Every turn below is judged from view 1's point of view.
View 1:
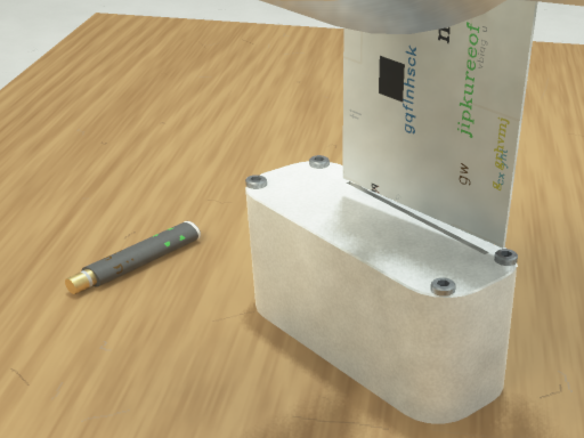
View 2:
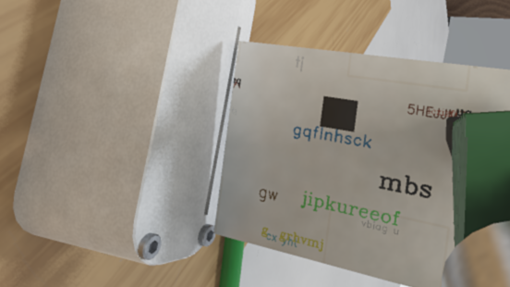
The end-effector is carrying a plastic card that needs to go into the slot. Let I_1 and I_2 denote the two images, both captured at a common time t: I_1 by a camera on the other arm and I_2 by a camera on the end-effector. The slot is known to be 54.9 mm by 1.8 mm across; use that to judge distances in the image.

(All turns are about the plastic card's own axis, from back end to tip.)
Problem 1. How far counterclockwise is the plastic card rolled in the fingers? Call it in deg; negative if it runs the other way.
-27

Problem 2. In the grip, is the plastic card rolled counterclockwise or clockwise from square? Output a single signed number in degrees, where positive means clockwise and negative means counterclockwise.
27
